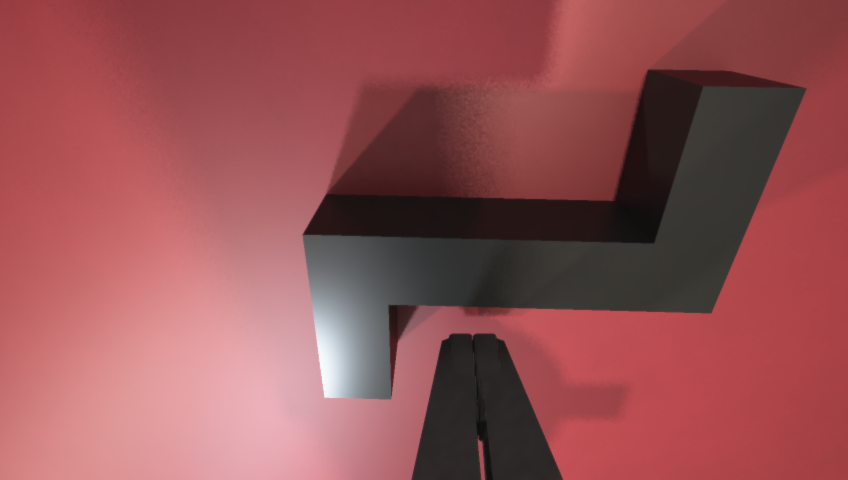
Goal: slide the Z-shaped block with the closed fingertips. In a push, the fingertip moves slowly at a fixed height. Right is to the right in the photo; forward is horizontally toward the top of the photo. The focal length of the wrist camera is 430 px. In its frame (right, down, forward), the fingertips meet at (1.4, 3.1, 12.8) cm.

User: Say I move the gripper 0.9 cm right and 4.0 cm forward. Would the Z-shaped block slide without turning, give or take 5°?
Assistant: Yes

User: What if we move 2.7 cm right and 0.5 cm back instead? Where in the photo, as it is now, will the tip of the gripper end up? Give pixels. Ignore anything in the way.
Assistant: (560, 357)

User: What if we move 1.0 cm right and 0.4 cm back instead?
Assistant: (503, 355)
